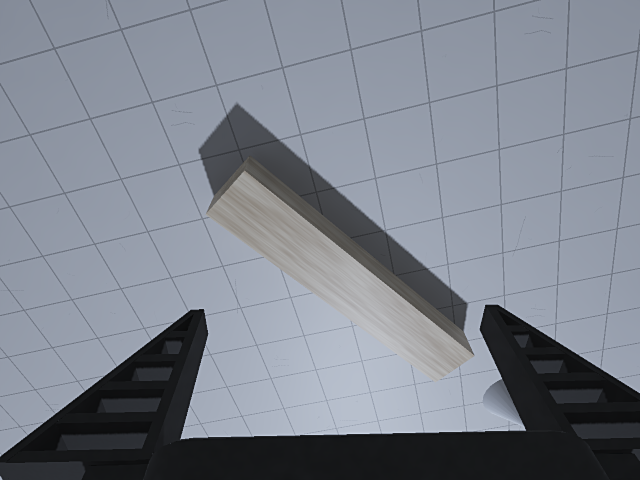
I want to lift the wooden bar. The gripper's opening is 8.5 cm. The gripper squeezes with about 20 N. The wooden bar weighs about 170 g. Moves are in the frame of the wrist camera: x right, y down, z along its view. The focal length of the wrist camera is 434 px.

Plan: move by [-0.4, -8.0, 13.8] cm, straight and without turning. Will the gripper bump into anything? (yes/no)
no

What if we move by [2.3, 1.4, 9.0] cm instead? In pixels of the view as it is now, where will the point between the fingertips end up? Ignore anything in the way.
[380, 314]

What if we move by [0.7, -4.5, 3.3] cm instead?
[358, 185]

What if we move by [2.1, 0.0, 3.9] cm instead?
[392, 301]

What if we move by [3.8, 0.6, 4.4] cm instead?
[431, 315]

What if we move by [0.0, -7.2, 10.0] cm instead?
[334, 151]

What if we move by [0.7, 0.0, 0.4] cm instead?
[366, 317]

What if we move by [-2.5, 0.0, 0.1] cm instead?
[263, 319]

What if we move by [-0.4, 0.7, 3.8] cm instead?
[330, 319]
